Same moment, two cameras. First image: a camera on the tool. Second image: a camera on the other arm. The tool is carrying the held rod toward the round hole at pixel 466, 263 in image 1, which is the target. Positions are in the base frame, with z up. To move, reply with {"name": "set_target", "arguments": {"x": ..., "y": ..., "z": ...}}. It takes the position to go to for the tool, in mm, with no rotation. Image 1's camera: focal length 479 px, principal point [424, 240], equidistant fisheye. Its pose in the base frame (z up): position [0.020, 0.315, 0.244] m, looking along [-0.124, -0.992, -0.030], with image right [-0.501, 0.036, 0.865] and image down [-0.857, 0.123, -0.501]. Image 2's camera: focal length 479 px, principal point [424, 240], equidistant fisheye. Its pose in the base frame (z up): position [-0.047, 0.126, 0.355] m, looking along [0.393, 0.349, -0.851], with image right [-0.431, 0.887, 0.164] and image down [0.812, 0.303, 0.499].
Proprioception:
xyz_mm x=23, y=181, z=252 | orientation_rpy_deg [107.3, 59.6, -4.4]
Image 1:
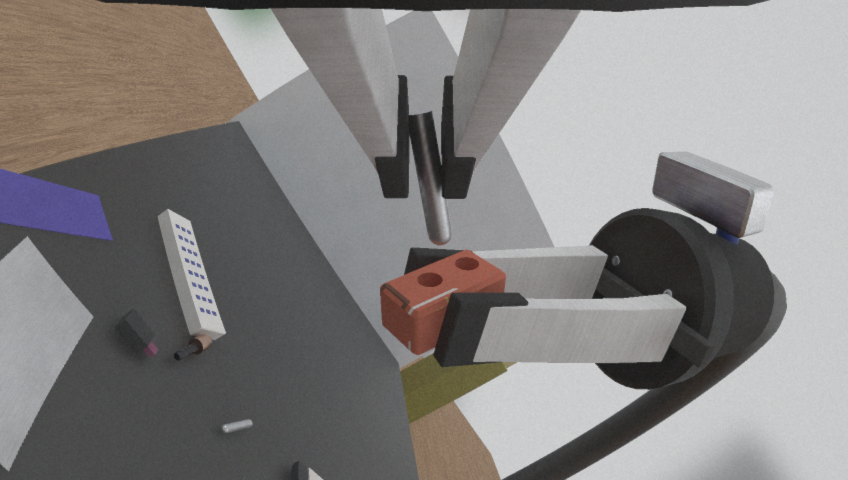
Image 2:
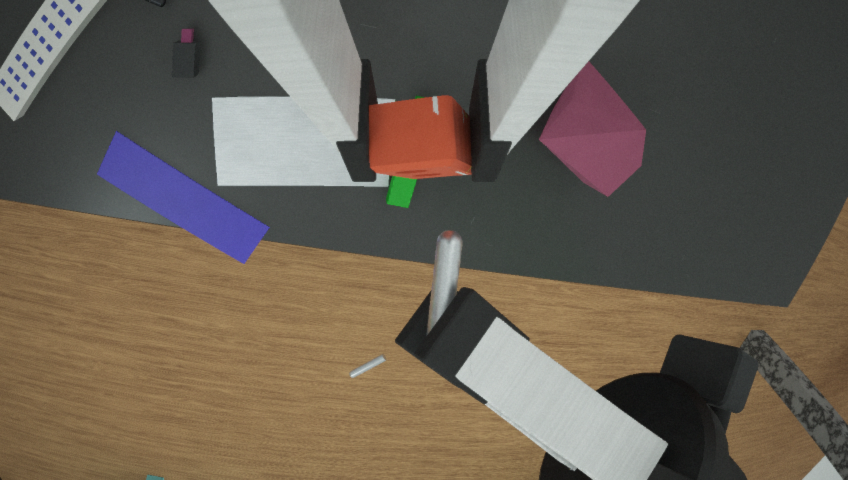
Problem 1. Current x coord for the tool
23 mm
